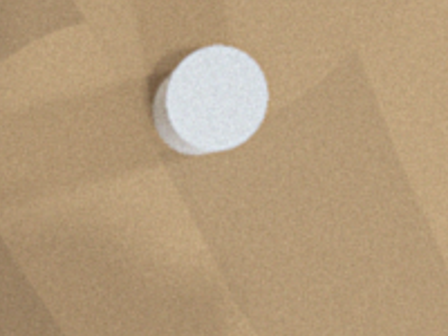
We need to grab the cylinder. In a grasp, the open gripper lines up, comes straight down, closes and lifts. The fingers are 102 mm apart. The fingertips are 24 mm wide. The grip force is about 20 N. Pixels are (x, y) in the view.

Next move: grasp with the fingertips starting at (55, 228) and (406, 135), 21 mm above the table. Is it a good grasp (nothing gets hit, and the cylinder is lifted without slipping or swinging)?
No
